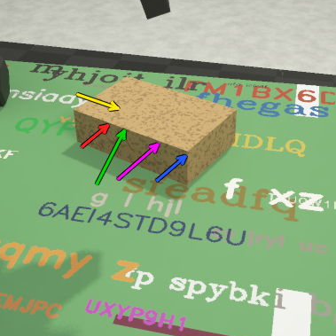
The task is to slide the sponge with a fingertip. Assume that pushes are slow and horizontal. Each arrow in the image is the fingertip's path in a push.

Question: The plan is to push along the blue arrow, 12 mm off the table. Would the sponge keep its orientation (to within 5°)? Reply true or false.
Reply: false
